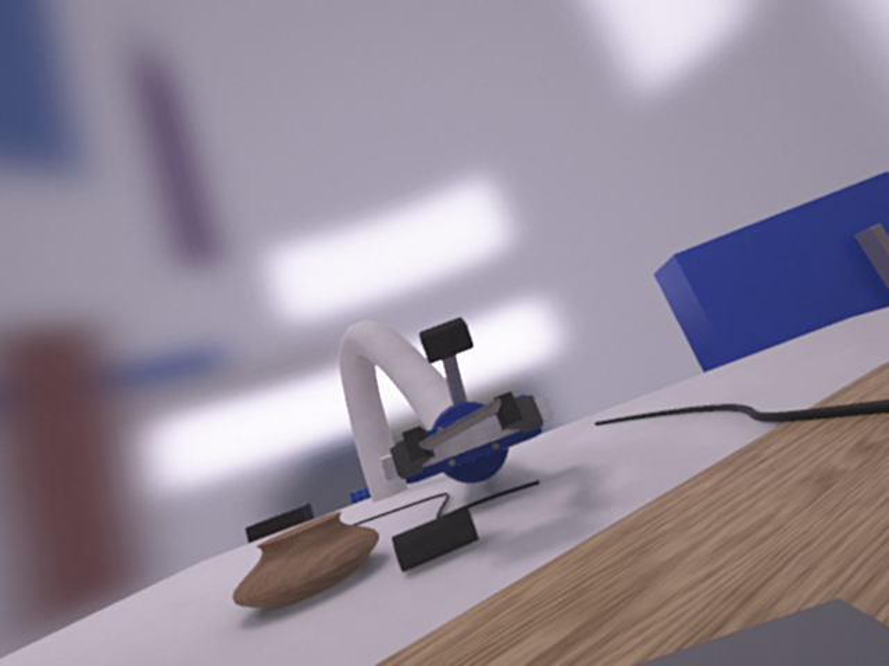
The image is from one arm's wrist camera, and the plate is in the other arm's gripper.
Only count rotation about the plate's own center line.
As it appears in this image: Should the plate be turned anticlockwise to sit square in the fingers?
No
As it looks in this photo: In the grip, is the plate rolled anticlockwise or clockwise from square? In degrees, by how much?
Anticlockwise, 8.7°
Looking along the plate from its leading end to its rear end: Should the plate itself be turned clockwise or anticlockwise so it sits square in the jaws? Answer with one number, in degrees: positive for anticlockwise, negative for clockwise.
-8.7
